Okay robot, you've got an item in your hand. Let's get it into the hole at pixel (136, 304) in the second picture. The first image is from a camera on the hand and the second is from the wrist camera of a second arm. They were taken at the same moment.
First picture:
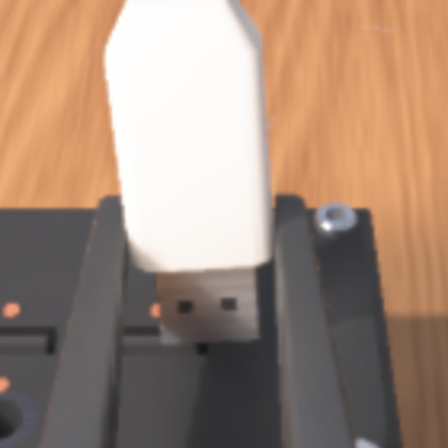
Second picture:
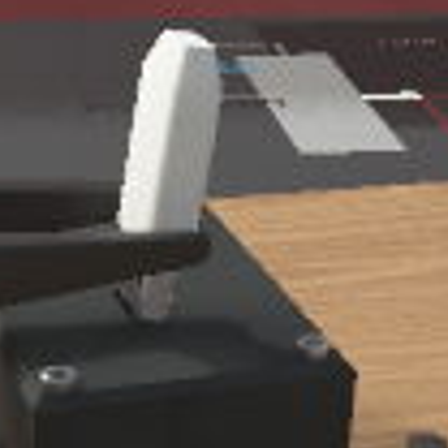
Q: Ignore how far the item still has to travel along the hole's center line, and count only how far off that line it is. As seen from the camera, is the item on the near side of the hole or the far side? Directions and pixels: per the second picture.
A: near
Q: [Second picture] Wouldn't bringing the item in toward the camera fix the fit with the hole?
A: No
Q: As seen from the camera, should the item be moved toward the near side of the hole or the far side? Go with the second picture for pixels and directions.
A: far
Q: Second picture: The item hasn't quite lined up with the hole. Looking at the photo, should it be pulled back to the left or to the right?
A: It should be pulled back to the left.
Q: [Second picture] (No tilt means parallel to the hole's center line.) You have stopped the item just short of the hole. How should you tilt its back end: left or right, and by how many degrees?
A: Left, 8°
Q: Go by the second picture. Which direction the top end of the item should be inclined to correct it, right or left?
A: It should be inclined to the left.
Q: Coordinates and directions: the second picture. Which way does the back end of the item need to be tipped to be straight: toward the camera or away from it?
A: The back end needs to be tipped toward the camera.
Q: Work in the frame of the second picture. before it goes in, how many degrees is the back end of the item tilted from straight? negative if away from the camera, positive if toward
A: -7°
